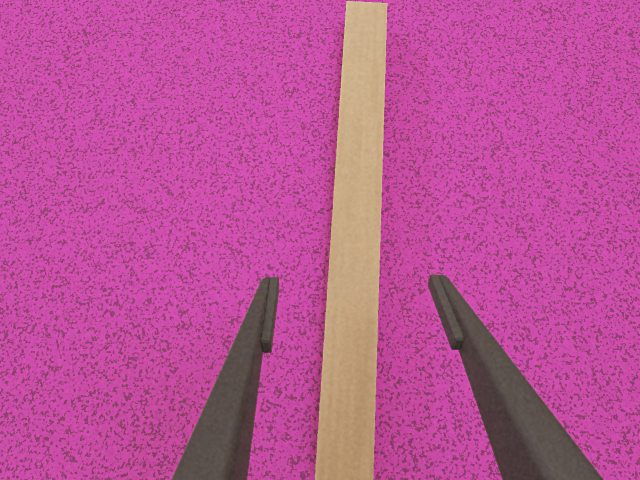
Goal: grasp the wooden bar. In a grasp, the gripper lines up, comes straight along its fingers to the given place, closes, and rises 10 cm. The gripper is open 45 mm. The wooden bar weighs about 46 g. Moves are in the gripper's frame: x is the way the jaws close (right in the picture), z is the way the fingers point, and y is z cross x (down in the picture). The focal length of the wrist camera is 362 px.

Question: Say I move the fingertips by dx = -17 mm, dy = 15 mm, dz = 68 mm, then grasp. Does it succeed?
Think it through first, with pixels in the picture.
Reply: Open fingertips: [258, 210] and [352, 209]
Their height above the table: 8 mm
Way in: a finger hits the wooden bar at [356, 227].
Answer: No.

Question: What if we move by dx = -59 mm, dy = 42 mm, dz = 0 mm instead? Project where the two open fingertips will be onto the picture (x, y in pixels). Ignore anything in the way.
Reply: [128, 368] and [250, 367]

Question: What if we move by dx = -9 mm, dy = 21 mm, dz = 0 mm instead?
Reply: [258, 328] and [392, 326]
